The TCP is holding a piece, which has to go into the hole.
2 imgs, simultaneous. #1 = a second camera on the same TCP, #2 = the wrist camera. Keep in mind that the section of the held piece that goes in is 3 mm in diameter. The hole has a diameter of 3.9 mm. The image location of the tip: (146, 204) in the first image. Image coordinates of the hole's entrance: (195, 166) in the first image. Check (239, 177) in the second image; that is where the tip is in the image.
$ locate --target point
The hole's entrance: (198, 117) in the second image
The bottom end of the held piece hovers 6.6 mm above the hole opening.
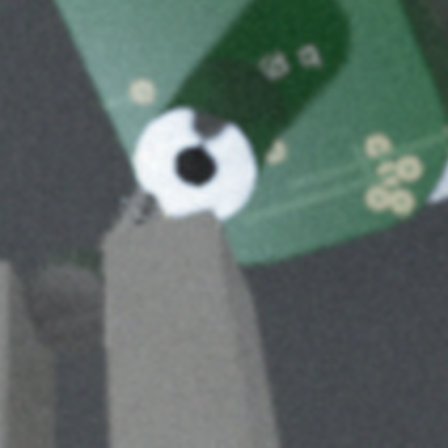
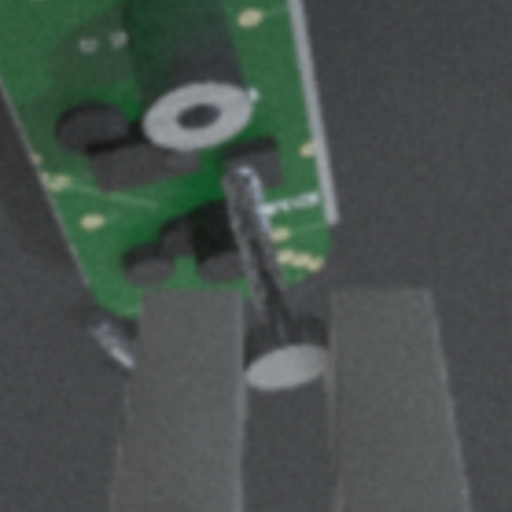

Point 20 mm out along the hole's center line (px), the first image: (123, 280)
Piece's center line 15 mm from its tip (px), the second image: (281, 333)
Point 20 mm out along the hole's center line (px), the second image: (246, 320)
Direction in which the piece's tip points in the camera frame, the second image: [-0.23, -0.88, 0.43]
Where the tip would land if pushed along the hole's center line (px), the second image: (223, 113)
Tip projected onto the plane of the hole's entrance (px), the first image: (168, 170)

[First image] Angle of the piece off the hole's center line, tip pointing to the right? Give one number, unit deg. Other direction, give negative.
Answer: 1

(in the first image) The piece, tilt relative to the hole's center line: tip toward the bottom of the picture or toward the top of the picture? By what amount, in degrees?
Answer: 0 deg

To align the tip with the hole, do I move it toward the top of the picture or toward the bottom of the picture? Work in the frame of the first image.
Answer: Up

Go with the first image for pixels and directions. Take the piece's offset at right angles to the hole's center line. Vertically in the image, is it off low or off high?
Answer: Low
